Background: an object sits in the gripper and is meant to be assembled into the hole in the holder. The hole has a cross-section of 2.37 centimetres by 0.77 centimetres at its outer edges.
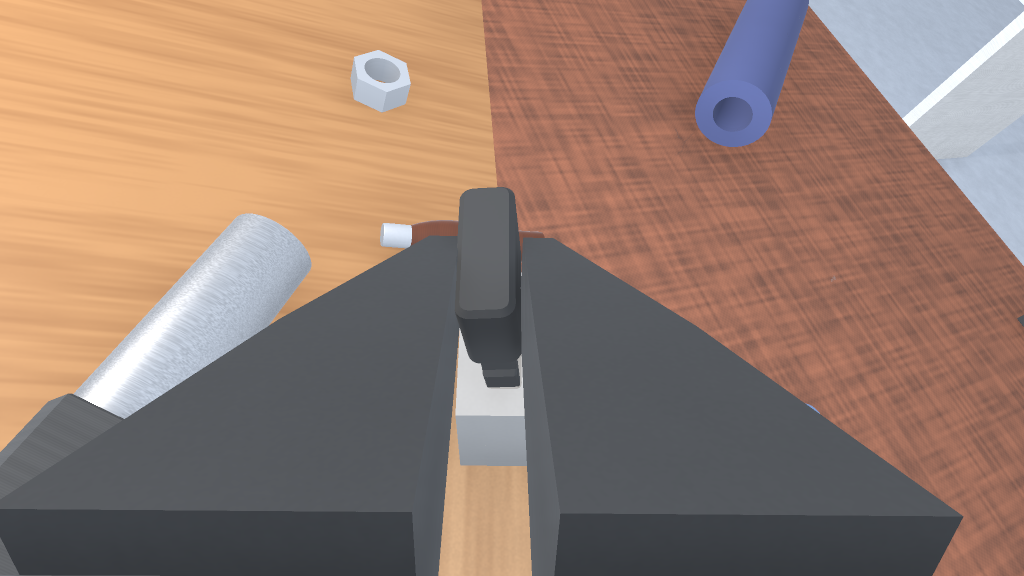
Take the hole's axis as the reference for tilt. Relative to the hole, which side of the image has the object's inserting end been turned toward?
Right

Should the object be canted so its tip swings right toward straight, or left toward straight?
Left

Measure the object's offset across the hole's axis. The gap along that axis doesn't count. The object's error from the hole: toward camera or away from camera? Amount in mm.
Toward camera, 1.8 mm.
